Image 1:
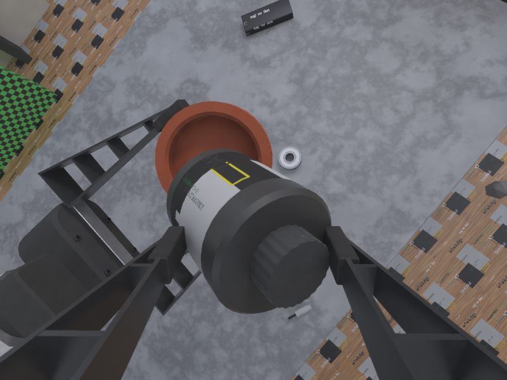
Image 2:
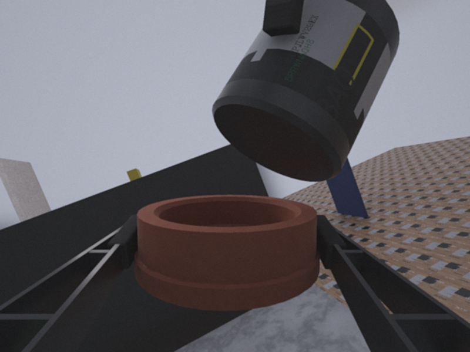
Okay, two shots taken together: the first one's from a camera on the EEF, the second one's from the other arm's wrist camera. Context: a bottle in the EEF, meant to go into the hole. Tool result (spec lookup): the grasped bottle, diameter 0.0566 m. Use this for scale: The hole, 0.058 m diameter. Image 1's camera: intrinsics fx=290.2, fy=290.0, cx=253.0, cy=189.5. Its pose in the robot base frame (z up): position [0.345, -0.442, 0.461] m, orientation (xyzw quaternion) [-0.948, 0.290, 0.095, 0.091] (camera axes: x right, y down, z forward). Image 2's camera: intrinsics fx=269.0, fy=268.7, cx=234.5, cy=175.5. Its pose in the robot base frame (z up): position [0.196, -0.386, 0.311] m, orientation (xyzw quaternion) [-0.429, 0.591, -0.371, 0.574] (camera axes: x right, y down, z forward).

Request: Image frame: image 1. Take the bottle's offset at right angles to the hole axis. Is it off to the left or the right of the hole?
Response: right

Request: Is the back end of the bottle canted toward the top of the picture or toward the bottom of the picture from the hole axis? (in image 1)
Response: down

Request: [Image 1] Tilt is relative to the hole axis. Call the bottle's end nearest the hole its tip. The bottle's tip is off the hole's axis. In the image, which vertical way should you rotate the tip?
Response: Down

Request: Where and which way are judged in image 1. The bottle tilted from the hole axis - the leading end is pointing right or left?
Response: left

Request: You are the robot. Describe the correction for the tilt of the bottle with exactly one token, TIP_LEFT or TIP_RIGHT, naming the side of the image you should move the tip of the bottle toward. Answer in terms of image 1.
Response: TIP_RIGHT

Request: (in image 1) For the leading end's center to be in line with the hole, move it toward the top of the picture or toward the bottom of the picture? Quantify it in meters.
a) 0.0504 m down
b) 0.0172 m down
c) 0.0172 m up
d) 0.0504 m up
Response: c
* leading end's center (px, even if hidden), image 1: (216, 196)
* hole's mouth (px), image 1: (212, 161)
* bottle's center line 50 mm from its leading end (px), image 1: (264, 241)
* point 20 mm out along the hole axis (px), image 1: (207, 164)
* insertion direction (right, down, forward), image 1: [0.03, -0.18, 0.98]
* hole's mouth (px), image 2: (227, 207)
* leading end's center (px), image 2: (269, 147)
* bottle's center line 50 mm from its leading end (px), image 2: (321, 56)
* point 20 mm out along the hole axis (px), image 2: (227, 161)
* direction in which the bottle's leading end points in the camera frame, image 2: [-0.49, 0.84, -0.23]
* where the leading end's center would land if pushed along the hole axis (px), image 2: (269, 210)
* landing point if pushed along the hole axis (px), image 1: (222, 188)
